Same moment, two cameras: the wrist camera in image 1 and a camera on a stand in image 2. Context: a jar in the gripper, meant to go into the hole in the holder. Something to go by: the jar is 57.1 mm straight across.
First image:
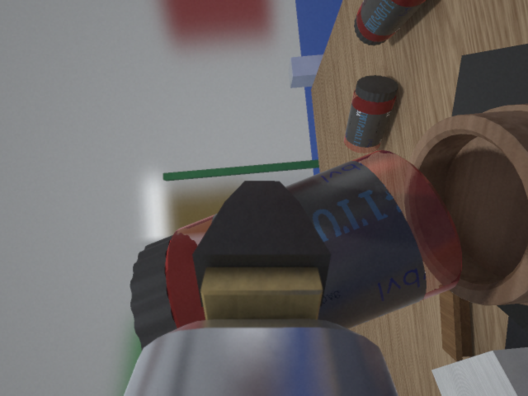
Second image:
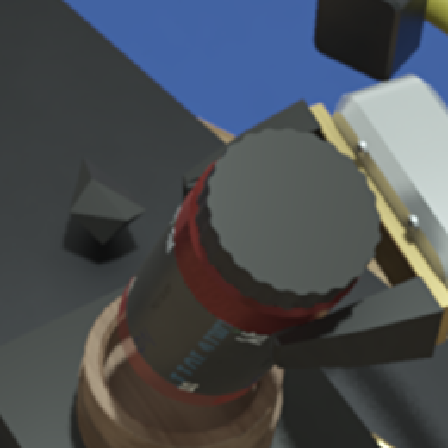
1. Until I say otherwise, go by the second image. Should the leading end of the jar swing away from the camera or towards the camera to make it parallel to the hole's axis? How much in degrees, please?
Towards, 9°
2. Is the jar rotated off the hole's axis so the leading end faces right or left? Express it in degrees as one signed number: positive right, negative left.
-14
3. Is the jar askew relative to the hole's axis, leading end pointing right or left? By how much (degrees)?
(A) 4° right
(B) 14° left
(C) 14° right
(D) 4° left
B
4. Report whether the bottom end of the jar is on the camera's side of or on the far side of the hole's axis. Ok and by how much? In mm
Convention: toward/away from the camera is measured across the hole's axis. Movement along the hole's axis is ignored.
Far side, 0.9 mm
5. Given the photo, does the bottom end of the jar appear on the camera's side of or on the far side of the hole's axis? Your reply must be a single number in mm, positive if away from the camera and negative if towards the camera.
+0.9
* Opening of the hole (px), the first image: [452, 208]
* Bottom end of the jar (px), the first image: [407, 216]
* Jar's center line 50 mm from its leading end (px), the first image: [289, 262]
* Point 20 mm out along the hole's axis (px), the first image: [402, 212]
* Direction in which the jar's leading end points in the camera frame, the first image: [0.93, -0.37, -0.01]
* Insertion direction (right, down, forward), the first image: [1.00, -0.09, 0.01]
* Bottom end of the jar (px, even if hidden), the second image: [194, 330]
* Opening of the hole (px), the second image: [183, 360]
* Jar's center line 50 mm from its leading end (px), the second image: [240, 275]
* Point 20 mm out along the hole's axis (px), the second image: [188, 330]
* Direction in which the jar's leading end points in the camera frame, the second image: [-0.22, 0.35, 0.91]
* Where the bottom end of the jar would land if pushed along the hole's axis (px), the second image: [189, 359]
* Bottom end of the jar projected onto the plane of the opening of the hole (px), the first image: [455, 211]
